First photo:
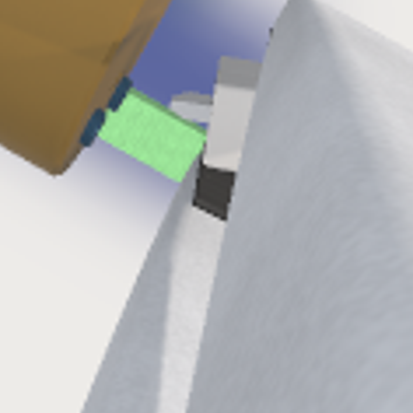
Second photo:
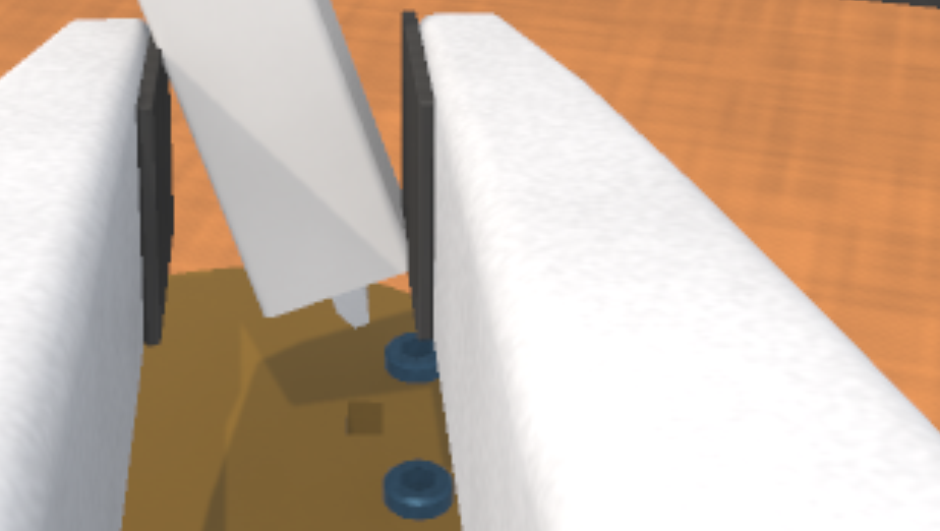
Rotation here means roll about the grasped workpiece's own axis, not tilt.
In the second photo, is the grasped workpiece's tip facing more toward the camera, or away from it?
away
